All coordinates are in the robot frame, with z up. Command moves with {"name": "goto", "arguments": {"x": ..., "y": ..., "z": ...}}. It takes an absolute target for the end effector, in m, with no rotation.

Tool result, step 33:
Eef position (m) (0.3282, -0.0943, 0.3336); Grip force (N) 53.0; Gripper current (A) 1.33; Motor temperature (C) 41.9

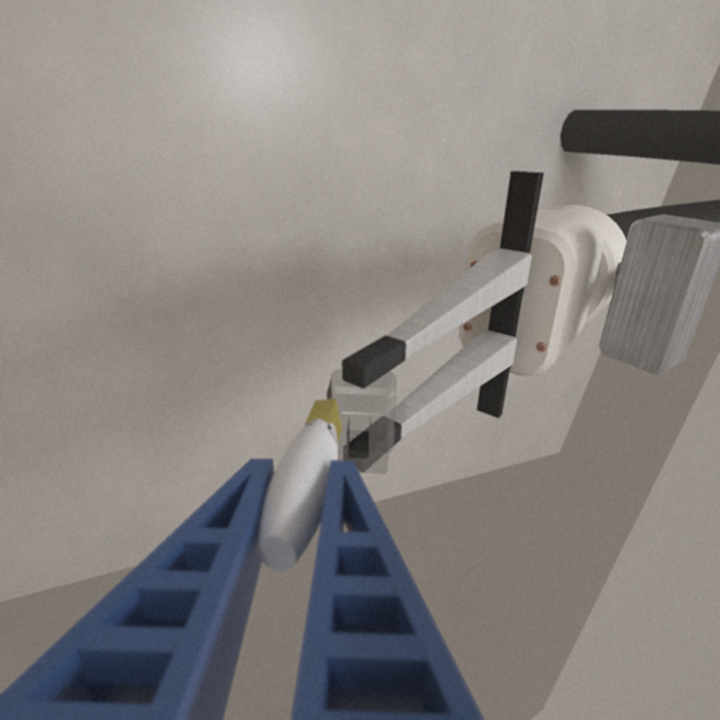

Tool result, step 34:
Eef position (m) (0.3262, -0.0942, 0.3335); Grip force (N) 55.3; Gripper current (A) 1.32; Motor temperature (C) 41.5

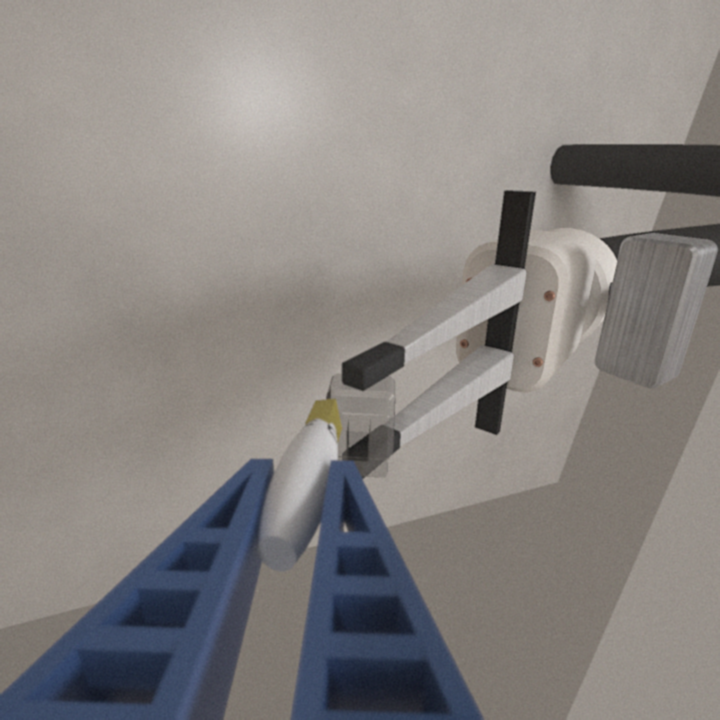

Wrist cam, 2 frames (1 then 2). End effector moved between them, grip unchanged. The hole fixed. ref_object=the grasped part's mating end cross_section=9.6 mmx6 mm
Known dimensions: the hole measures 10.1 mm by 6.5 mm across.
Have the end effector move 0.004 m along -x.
{"name": "goto", "arguments": {"x": 0.3222, "y": -0.0942, "z": 0.3335}}
